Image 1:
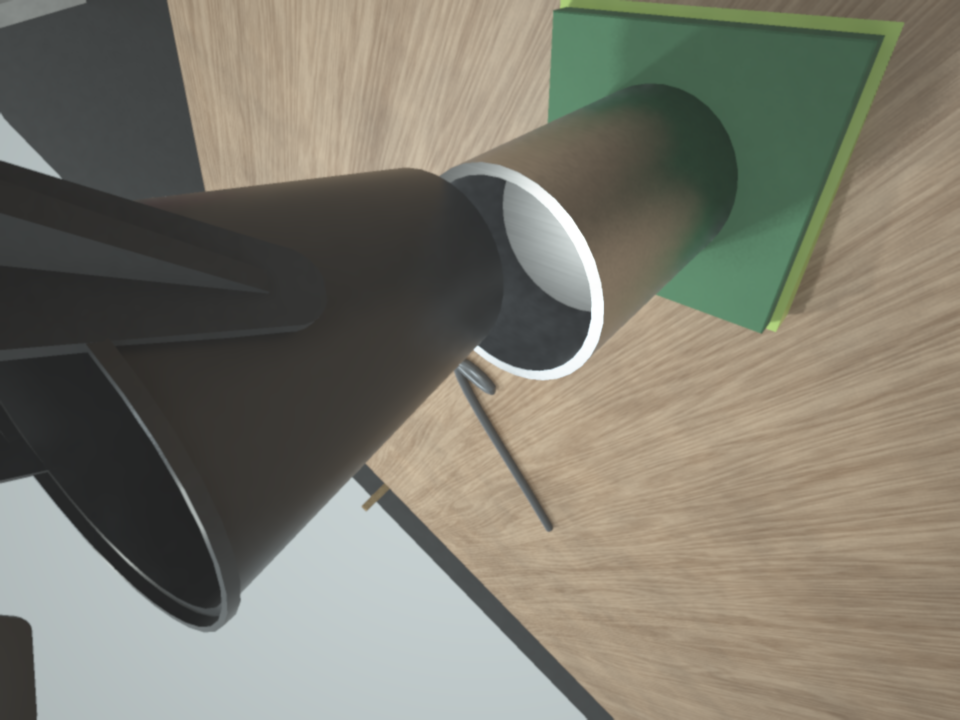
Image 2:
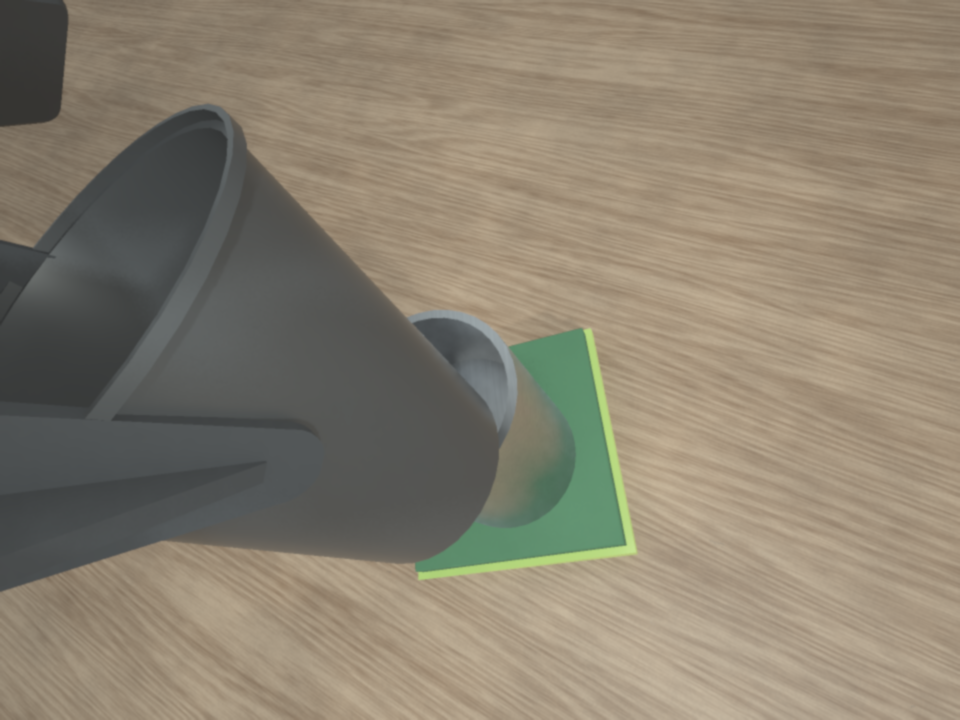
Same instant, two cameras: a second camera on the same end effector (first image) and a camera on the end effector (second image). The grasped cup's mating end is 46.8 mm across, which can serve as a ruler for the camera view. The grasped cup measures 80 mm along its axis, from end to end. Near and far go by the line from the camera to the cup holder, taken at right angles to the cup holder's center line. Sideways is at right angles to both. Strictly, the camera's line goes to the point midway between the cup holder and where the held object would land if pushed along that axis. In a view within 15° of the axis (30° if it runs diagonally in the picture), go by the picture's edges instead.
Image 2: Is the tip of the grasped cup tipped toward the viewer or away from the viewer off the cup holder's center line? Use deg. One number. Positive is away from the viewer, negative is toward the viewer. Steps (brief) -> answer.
If it were straight, the grasped cup would be seen about 30° from end-on
It's seen about 42° from end-on
Its back end leans 42 - 30 = 12° away from the viewer, so its tip points toward the viewer
Final answer: -12

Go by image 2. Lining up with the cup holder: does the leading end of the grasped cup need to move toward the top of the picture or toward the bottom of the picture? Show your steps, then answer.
Tip at x=416, y=464, cup holder at x=422, y=399
Gap along the axis ≈ 6.5 mm
Pushed straight in, it lands at x=427, y=469
Its miss has a component of 59.0 px toward the bottom of the picture
Scale that way ≈ 3.82 px/mm
Offset = 59.0 / 3.82 = 15.4 mm
Final answer: Up

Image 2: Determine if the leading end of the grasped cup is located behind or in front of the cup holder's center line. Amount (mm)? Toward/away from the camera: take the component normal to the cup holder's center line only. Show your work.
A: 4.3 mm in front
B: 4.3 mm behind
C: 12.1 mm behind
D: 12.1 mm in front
Image 2: tip at x=416, y=464, cup holder at x=422, y=399
Image 1: tip at x=420, y=267, cup holder at x=500, y=281
Let g be the gap along the axis, d the offset away from image 2's camera, and s the offset downward in image 2
s ≈ 15.5 mm
In image 2 it looks -7.9 mm out along the axis: 0.54 g + 0.84 d - 0.08 s = -7.9
In image 1 it looks 14.2 mm out along the axis: 0.75 g - 0.65 d + 0.09 s = 14.2
Solving: g = 6.6 mm, d = -12.1 mm
Final answer: D

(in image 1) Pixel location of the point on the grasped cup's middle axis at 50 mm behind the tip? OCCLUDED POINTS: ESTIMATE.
x=249, y=355

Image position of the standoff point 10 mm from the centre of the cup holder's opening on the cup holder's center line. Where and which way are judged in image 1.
x=472, y=300

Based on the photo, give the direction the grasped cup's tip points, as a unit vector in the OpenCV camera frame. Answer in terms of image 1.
[0.53, -0.45, 0.72]

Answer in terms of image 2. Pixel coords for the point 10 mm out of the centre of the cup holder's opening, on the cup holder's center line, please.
x=404, y=387

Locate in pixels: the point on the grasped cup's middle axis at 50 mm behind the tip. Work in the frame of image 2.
x=249, y=380

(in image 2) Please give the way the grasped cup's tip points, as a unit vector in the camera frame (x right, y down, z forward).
[0.51, 0.43, 0.74]

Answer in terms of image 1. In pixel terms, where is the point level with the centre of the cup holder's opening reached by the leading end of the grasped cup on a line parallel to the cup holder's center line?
x=439, y=257
